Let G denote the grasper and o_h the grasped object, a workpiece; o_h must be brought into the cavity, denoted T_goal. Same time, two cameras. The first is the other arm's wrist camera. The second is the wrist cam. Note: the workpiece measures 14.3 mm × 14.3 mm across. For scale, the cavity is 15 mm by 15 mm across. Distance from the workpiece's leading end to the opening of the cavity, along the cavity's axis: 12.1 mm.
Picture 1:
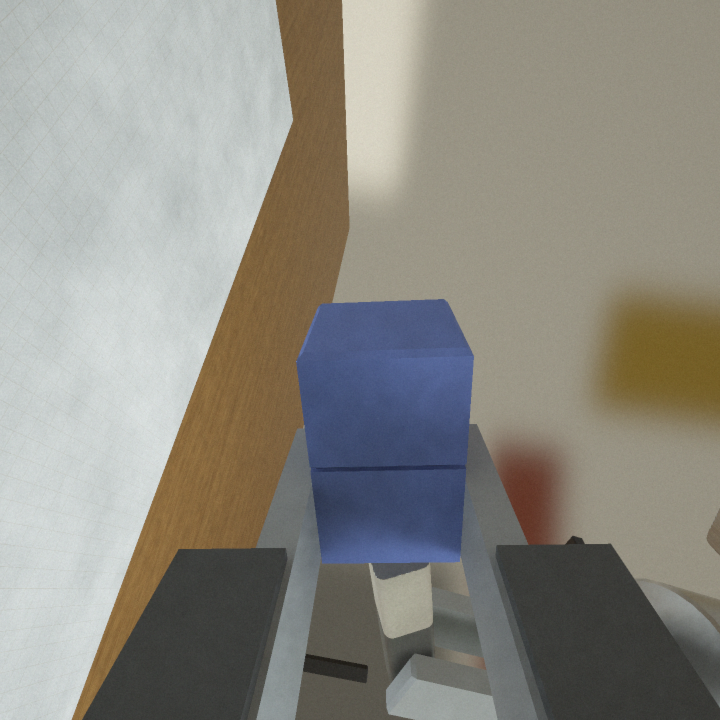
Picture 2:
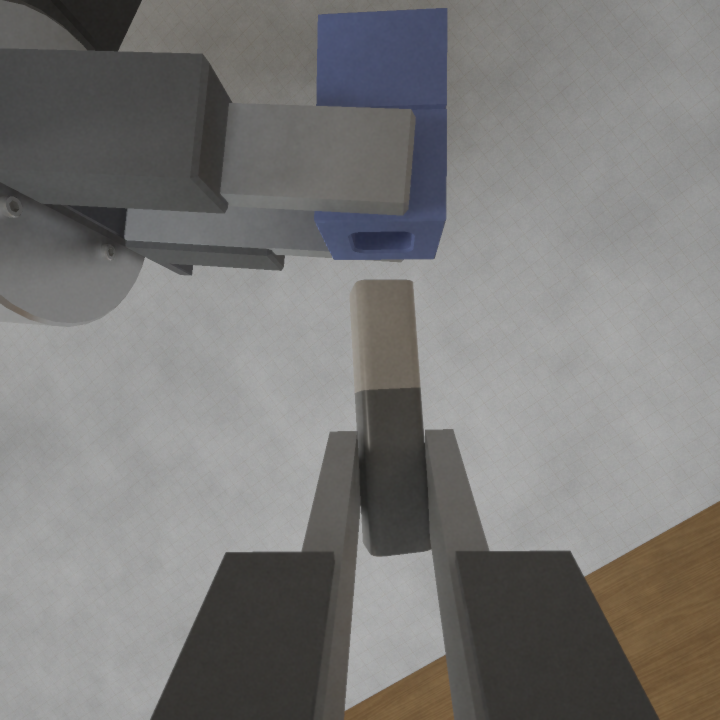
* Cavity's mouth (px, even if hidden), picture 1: [389, 513]
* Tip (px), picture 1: [396, 549]
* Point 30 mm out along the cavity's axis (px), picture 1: [391, 595]
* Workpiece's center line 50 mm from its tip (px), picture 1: [408, 653]
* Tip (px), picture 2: [380, 288]
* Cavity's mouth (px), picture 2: [381, 243]
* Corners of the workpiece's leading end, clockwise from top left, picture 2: [356, 279], [415, 279], [400, 296], [347, 296]
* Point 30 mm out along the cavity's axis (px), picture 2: [380, 360]
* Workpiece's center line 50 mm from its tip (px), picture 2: [392, 492]
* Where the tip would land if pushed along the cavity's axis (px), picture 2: [380, 241]
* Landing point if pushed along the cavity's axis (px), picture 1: [395, 514]
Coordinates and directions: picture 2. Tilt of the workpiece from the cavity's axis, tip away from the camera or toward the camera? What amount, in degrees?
Away, 4°
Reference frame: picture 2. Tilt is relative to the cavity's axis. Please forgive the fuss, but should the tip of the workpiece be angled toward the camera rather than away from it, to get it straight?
Yes
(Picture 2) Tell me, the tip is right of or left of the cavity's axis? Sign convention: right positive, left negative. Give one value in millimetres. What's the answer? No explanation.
0
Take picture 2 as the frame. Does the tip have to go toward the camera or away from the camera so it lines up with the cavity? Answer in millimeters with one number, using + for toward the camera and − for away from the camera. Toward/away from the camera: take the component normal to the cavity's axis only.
-2
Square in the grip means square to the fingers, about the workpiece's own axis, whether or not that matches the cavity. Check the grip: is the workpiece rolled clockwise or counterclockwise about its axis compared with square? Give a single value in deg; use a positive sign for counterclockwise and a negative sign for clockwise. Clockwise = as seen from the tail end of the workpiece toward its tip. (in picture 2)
-14
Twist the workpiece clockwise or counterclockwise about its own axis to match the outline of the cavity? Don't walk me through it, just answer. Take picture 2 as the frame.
Counterclockwise
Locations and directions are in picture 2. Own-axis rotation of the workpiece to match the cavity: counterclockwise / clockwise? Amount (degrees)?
Counterclockwise, 15°
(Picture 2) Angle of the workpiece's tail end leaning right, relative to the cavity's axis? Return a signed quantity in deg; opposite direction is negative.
+4
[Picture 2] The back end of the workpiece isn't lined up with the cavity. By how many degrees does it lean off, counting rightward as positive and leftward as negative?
+4°
